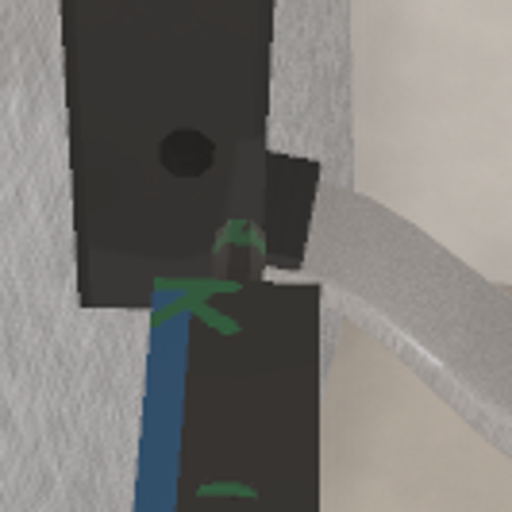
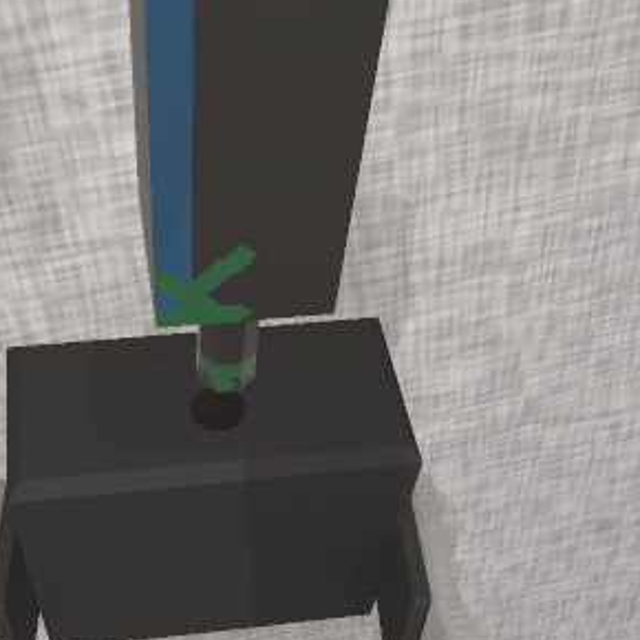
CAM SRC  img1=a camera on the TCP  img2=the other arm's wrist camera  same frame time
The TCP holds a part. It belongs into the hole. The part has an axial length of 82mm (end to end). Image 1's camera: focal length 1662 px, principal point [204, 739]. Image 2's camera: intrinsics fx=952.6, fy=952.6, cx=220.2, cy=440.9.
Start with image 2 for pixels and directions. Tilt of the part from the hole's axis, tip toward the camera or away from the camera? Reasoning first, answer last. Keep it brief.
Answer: If it were straight, the part would be seen about 40° from end-on
It's seen about 41° from end-on
Its tail end leans 41 - 40 = 1° away from the camera, so its tip points toward the camera
=> toward
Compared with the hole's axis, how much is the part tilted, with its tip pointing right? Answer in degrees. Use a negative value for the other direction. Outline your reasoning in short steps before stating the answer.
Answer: Tip at [225, 371]
30 mm back along its center line: [243, 17]
If it were straight, that would be at [238, 26]
The difference has a component of 4.2 px right
At about 17.92 px/mm, that's 4.2 / 17.92 = 0.2 mm
Its tail end leans asin(0.2 / 30) = 0° that way
=> 0
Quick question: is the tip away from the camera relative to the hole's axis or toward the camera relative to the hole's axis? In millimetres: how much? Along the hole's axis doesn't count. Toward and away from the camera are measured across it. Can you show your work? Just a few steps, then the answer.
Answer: Image 2: tip at [225, 371], hole at [218, 408]
Image 1: tip at [240, 239], hole at [186, 153]
Let g be the gap along the axis, d the offset away from image 2's camera, and s the offset to the right in image 2
s ≈ 0.5 mm
In image 2 it looks 3.0 mm out along the axis: 0.61 g + 0.79 d = 3.0
In image 1 it looks 5.0 mm across the axis (right is positive): -0.99 d + 0.13 s = 5.0
Solving: g = 11.4 mm, d = -5.0 mm
=> toward, 5.0 mm
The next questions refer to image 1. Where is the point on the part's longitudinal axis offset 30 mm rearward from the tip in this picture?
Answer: [228, 487]
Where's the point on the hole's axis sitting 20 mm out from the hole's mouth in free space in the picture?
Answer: [181, 300]
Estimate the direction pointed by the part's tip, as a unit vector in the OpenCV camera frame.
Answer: [0.04, -0.82, 0.57]
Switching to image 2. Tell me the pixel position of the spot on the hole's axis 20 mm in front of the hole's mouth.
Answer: [223, 250]
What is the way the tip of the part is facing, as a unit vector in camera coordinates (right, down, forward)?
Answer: [-0.03, 0.60, 0.80]
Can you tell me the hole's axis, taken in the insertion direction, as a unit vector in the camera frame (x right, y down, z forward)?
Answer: [-0.02, 0.58, 0.82]
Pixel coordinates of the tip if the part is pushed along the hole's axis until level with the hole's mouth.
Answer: [222, 452]
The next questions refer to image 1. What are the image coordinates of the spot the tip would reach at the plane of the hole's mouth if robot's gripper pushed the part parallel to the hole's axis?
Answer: [240, 157]
